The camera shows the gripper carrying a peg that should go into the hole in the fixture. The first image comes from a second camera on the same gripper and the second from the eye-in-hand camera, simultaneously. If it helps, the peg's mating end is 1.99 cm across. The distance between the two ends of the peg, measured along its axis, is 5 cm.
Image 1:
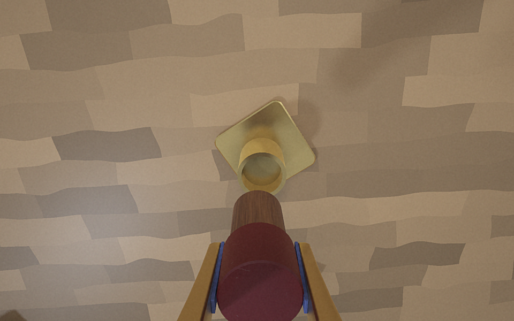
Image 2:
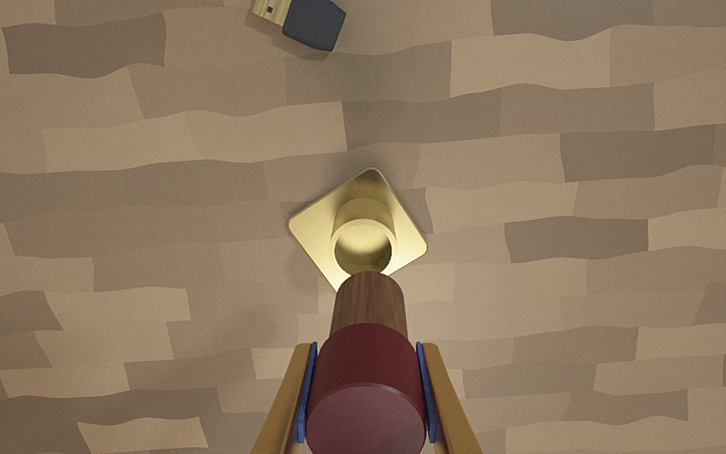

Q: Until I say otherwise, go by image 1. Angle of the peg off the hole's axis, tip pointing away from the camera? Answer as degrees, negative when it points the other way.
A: 1
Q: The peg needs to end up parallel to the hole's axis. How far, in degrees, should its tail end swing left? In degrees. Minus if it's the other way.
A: 1
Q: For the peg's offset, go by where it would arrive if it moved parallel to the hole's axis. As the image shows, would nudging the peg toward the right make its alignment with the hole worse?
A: No
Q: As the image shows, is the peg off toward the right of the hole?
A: No
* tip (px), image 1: x=257, y=212
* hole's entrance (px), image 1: x=261, y=175
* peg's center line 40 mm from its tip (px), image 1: x=259, y=275
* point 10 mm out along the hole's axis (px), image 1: x=262, y=183
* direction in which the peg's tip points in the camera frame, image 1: [-0.02, -0.32, 0.95]
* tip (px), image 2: x=369, y=302
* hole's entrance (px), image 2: x=363, y=251
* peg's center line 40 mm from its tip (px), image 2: x=366, y=398
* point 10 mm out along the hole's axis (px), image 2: x=363, y=263
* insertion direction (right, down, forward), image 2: [0.00, -0.34, 0.94]
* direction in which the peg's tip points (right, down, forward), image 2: [0.02, -0.36, 0.93]
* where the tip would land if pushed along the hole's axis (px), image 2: x=369, y=250
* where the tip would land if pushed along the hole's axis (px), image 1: x=257, y=176
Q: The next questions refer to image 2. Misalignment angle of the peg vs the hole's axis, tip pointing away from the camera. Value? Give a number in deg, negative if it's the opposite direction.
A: -1
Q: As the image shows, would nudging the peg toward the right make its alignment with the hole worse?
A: Yes
